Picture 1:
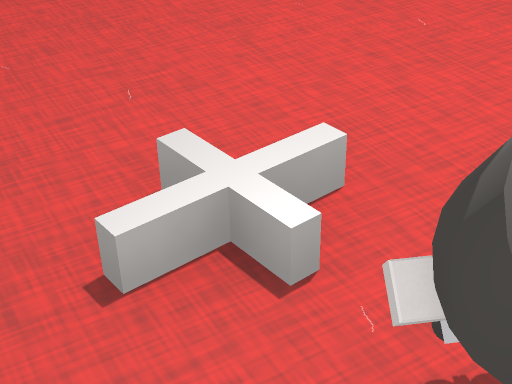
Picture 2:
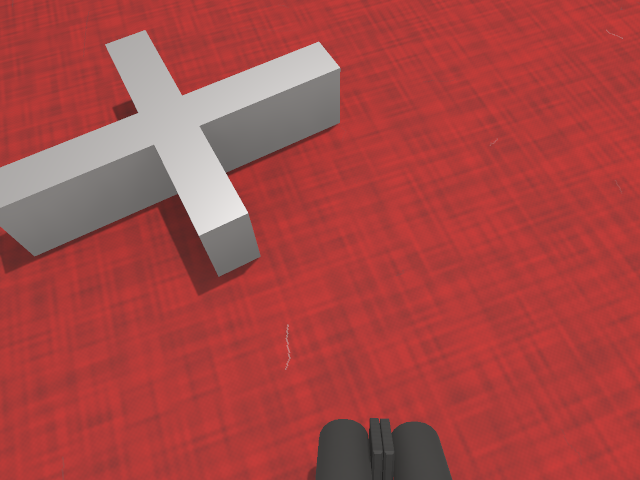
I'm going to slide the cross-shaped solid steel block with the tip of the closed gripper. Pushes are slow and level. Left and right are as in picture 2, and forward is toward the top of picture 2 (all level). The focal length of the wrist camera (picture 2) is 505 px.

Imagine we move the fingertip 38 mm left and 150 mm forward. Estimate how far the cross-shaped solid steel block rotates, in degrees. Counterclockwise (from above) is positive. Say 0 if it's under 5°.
38

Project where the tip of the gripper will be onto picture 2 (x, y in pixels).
(259, 35)
